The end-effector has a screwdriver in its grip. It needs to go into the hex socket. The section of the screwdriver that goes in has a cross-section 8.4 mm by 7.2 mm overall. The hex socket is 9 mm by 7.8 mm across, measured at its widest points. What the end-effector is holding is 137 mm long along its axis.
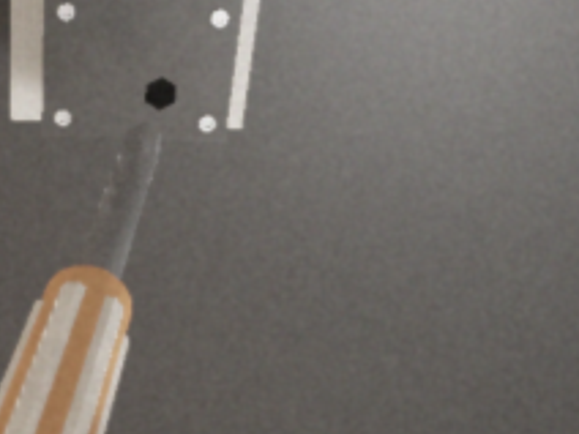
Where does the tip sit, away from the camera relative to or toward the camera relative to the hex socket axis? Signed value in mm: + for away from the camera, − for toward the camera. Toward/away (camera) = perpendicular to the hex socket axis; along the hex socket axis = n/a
-3.6
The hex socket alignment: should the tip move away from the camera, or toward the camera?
Away
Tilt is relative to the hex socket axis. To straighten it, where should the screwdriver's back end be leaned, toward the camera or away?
It should be leaned away from the camera.
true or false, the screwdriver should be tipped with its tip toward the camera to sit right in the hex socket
true
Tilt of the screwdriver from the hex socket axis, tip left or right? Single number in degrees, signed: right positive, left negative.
11
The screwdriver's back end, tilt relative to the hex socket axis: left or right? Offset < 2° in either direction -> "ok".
Left
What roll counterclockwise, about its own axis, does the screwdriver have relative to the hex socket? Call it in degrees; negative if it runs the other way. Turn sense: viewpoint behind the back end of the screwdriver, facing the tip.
4
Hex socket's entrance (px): (160, 93)
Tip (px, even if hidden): (144, 138)
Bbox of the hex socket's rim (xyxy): [144, 77, 176, 109]
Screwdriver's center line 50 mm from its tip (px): (108, 243)
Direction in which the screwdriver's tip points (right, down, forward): [0.17, -0.59, 0.79]
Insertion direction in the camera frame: [-0.02, -0.62, 0.79]
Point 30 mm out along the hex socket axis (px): (169, 145)
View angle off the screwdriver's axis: 24°
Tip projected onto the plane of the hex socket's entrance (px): (137, 83)
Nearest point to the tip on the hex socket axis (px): (169, 148)
